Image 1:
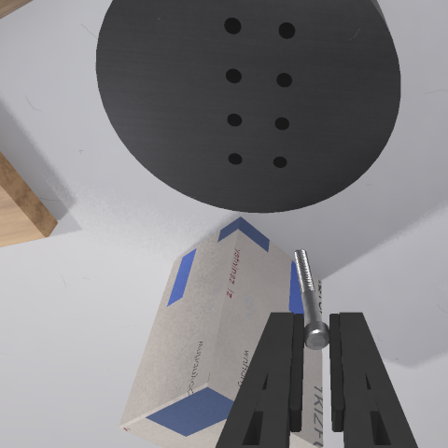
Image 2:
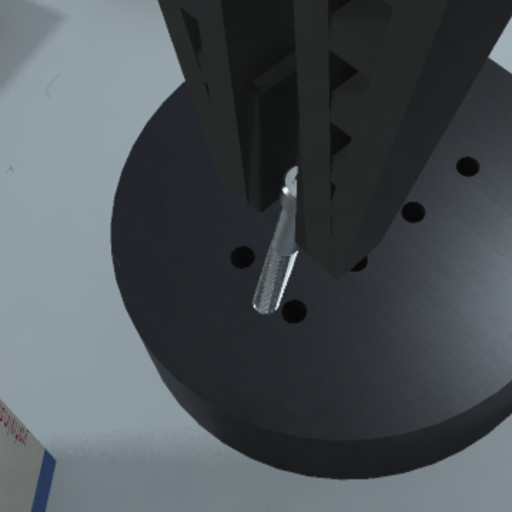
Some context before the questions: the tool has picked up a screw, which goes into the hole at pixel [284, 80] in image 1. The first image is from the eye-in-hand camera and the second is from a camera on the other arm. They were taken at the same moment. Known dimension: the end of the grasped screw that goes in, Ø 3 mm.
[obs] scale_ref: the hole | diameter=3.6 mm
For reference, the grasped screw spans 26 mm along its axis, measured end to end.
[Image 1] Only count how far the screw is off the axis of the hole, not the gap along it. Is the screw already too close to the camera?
No
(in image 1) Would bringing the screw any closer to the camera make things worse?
No
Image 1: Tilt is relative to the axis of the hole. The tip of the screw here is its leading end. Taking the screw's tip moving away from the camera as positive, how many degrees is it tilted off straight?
12°
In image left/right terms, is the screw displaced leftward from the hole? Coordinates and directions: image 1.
No
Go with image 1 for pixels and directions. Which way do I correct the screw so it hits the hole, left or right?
left
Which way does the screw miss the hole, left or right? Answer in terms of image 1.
right
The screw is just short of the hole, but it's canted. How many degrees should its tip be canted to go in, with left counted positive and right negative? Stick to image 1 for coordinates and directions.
-8°
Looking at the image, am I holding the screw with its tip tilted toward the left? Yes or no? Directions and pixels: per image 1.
Yes
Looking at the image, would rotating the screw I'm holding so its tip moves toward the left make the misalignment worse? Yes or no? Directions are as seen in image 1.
Yes
